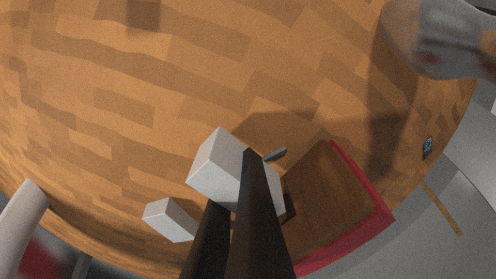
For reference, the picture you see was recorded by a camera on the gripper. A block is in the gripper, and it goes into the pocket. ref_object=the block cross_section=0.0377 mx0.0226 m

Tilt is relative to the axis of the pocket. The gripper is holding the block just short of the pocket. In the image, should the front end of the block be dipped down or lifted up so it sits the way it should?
up
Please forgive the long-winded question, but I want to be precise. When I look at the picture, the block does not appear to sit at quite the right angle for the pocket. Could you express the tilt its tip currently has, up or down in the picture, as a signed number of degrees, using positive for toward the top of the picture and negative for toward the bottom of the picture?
-8°
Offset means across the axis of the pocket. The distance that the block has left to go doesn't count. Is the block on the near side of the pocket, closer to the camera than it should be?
Yes
